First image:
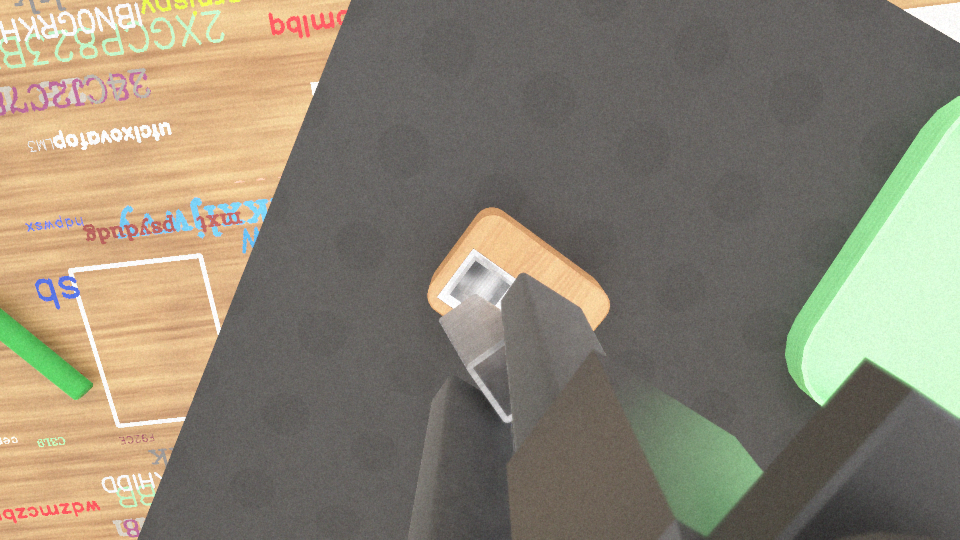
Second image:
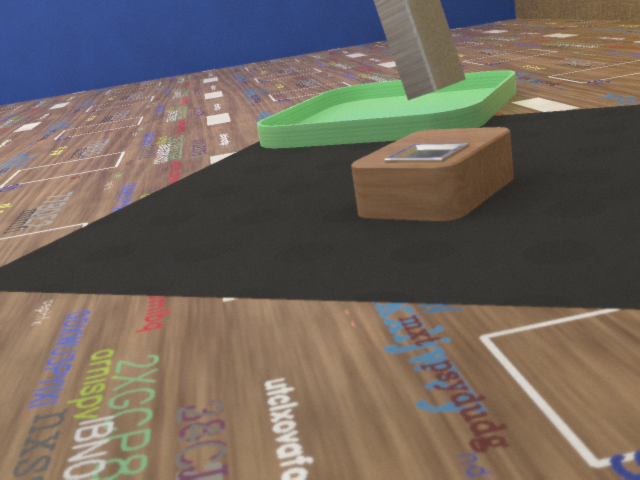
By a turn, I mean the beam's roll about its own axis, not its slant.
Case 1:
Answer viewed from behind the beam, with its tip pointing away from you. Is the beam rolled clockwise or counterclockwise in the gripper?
clockwise
